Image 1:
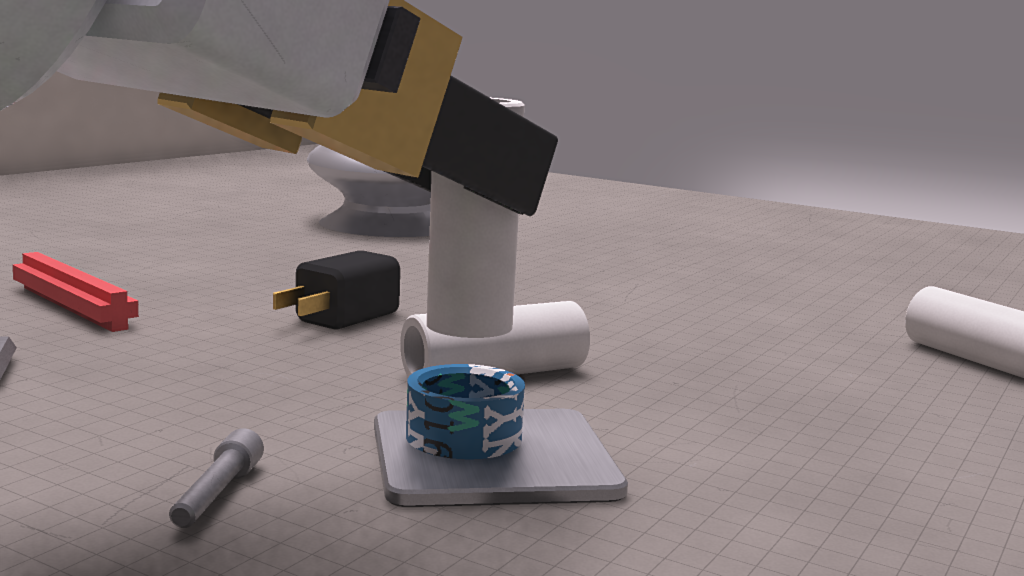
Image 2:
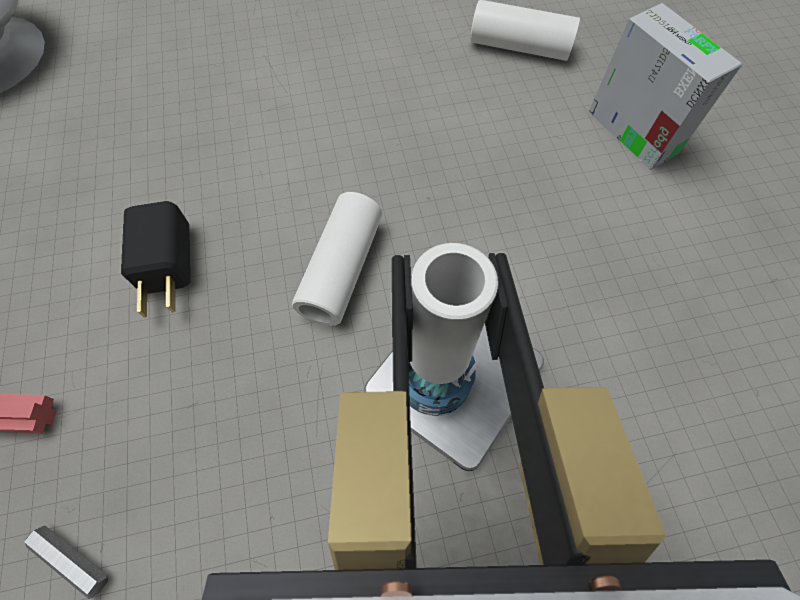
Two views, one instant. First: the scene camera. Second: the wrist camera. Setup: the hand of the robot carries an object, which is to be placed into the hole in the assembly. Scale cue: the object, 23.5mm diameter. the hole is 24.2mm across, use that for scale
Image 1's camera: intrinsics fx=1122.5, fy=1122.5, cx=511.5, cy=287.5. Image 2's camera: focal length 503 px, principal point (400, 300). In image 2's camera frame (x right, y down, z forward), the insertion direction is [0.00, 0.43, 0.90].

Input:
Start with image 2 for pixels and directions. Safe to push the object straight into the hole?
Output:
Yes. It's lined up and straight, so push it straight in.
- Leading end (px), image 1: (469, 325)
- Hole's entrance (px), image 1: (466, 381)
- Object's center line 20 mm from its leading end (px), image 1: (472, 253)
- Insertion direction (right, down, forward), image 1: [-0.05, 0.97, 0.23]
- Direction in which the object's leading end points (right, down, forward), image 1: [-0.05, 0.97, 0.23]
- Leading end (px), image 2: (439, 353)
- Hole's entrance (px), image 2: (436, 367)
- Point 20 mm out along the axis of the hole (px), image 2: (440, 350)
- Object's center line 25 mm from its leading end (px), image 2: (444, 328)
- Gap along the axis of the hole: 16.0 mm
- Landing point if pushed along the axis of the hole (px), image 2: (436, 367)
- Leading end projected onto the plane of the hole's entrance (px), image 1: (466, 381)
